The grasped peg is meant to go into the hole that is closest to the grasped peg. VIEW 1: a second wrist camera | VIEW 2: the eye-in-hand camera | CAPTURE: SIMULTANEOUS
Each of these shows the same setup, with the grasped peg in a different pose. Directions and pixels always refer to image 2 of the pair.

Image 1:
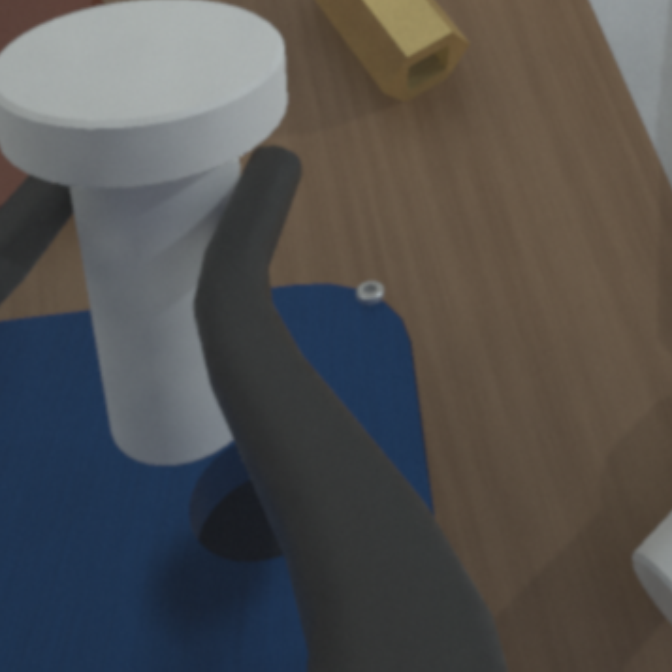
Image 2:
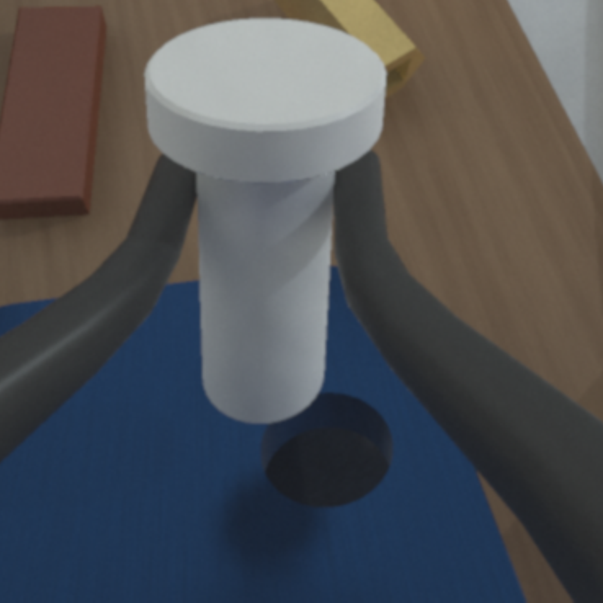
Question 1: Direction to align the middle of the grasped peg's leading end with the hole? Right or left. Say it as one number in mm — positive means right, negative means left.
8.3
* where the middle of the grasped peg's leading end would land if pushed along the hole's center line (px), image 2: (267, 447)

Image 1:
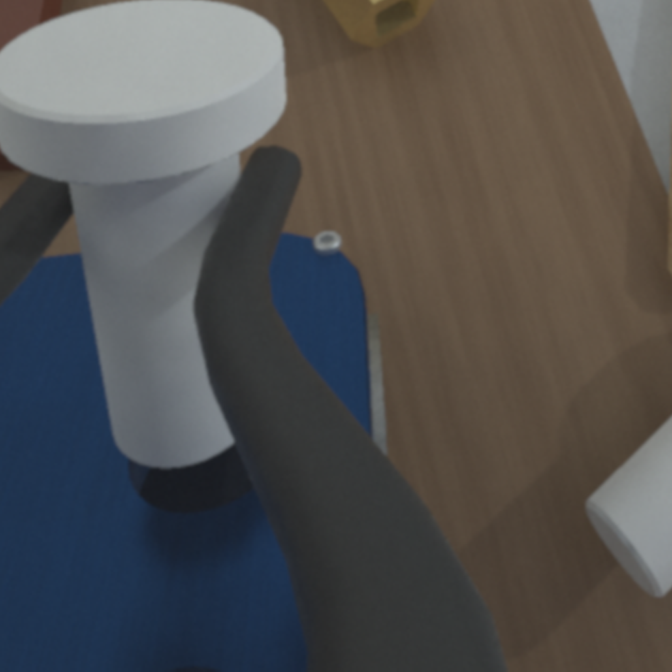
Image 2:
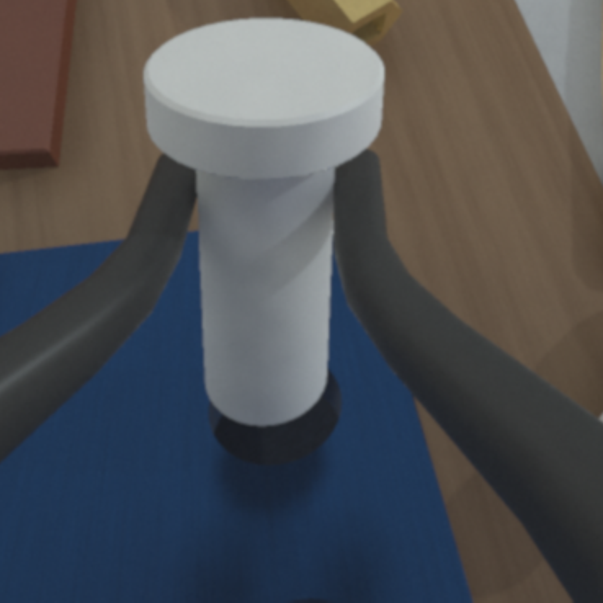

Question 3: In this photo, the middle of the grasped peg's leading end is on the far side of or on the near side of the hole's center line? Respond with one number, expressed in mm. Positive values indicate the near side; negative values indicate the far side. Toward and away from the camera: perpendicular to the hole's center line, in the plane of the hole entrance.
2.3

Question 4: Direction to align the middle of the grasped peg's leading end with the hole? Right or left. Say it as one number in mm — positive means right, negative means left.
1.0
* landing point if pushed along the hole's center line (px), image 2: (269, 418)

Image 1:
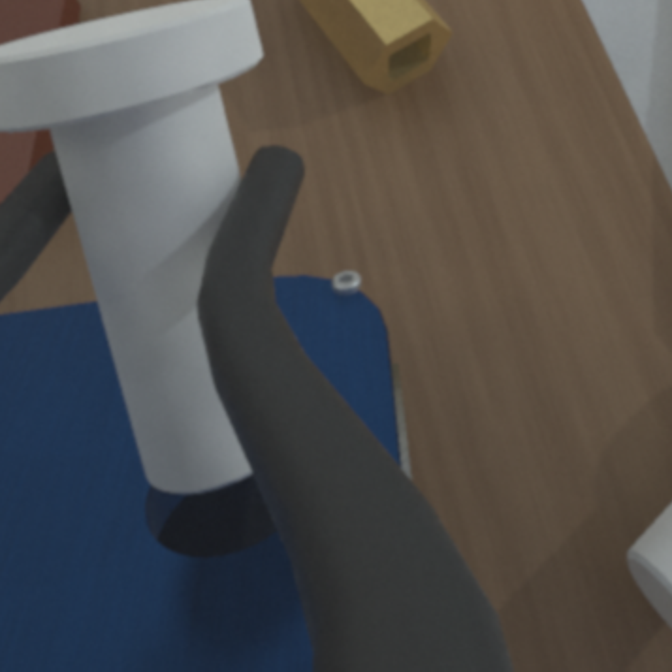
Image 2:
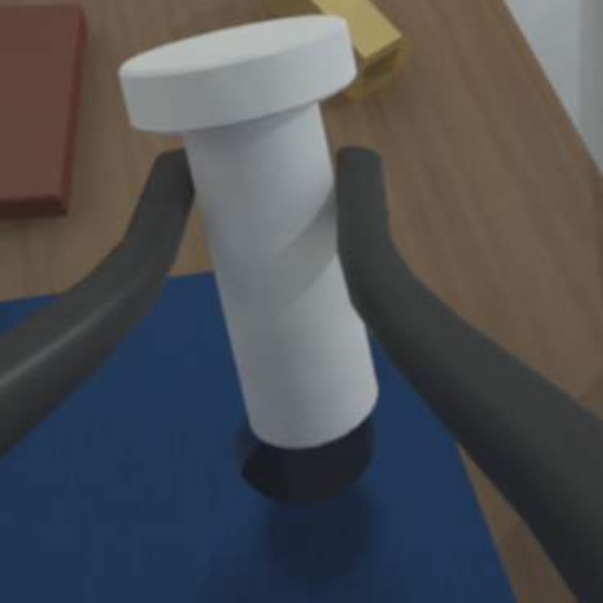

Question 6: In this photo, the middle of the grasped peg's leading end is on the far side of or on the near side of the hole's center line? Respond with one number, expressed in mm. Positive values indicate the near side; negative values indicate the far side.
4.3

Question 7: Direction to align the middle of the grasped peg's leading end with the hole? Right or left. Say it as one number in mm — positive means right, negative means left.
-1.5
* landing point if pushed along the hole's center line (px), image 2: (318, 466)

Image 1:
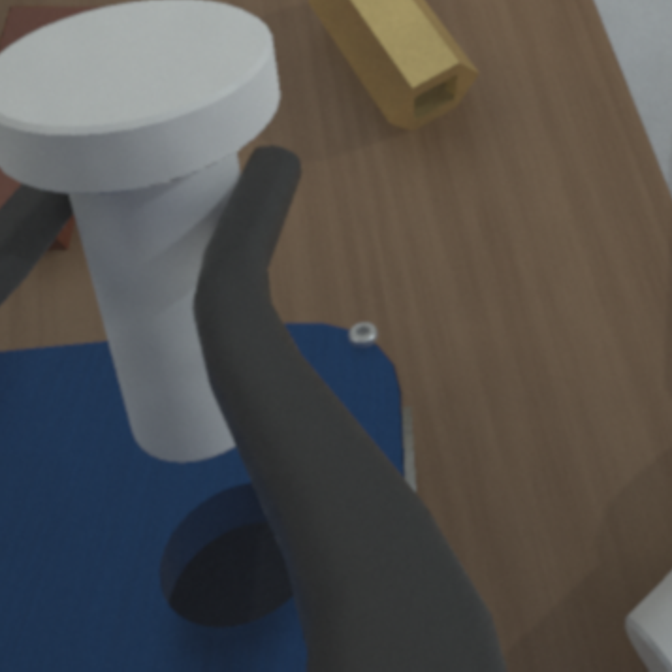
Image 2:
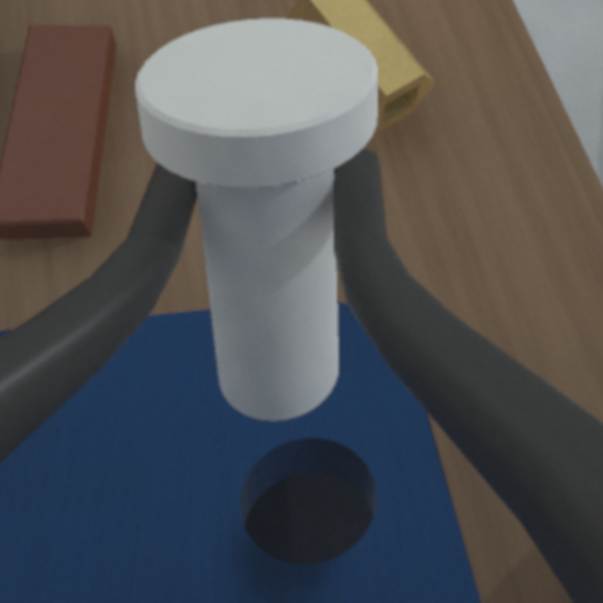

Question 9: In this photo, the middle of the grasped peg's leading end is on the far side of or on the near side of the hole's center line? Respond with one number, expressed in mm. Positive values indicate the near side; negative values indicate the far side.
-5.3

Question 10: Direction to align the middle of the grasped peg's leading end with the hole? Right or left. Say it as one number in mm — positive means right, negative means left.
3.4
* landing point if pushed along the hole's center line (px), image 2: (283, 464)
